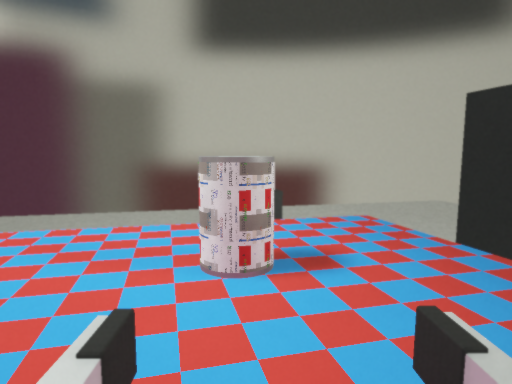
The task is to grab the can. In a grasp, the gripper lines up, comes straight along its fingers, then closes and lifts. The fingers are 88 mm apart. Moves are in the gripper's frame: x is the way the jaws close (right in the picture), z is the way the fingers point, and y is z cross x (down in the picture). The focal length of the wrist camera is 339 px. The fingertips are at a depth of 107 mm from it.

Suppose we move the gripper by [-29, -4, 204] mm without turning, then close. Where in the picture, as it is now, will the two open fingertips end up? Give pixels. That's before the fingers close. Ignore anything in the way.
[176, 213] and [273, 213]

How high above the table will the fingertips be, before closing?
59 mm

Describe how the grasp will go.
It slips out as the fingers close.

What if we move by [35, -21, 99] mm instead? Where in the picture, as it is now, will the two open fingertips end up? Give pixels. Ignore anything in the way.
[246, 215] and [391, 215]

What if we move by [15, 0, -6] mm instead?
[181, 352] and [473, 348]
